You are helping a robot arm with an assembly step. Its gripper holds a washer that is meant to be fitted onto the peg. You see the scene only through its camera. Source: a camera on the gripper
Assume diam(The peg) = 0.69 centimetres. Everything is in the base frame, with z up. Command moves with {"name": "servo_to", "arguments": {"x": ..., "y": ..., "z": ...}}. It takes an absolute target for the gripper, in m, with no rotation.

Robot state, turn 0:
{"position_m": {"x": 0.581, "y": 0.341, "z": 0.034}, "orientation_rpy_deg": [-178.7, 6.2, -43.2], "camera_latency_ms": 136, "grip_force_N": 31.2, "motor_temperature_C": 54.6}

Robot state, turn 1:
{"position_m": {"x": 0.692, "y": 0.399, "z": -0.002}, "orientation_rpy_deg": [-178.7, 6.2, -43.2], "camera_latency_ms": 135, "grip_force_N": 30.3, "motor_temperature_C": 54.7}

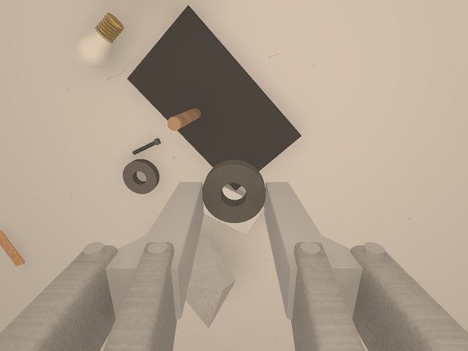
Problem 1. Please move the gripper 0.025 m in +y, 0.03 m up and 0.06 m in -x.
{"name": "servo_to", "arguments": {"x": 0.632, "y": 0.424, "z": 0.028}}

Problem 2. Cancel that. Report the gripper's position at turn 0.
{"x": 0.581, "y": 0.341, "z": 0.034}
